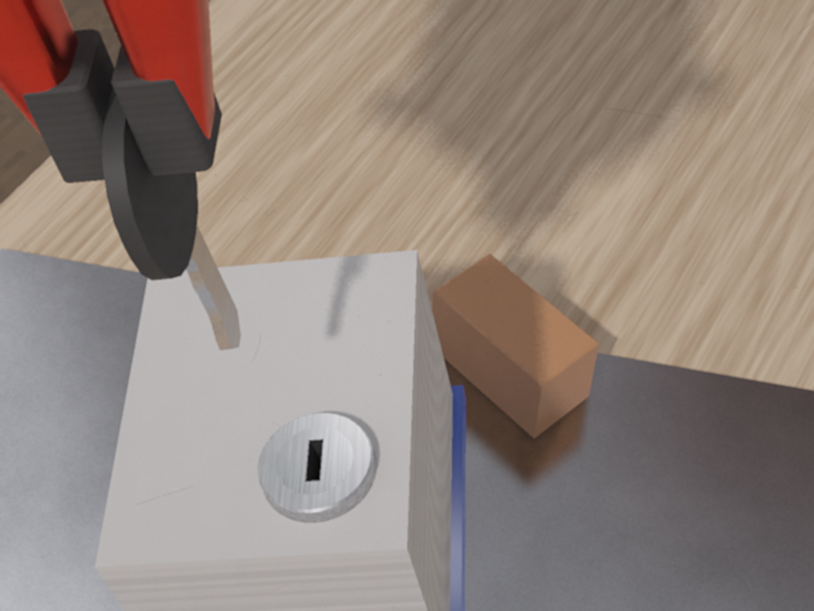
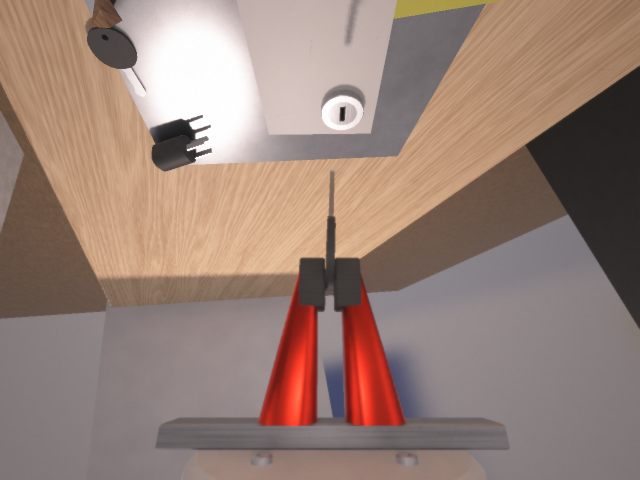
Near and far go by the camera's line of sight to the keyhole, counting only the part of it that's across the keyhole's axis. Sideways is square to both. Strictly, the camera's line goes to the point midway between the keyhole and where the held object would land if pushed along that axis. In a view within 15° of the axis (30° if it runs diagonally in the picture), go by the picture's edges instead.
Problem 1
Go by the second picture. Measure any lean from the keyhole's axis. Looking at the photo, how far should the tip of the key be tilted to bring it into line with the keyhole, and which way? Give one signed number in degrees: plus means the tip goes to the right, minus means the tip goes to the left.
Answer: -2°

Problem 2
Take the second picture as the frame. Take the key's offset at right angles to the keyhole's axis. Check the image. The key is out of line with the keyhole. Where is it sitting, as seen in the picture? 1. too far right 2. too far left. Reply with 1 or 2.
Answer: 2

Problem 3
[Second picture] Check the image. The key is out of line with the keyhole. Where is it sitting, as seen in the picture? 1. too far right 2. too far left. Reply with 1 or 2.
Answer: 2

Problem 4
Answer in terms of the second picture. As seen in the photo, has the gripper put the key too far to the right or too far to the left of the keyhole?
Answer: It has put it too far to the left.

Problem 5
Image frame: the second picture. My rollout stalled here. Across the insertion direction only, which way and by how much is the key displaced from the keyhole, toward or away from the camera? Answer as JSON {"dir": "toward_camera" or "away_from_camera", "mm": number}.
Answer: {"dir": "toward_camera", "mm": 0.8}

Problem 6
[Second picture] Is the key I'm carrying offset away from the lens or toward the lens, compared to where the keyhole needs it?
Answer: It's offset toward the lens.

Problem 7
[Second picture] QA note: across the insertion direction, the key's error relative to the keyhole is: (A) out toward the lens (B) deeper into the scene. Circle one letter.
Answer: A
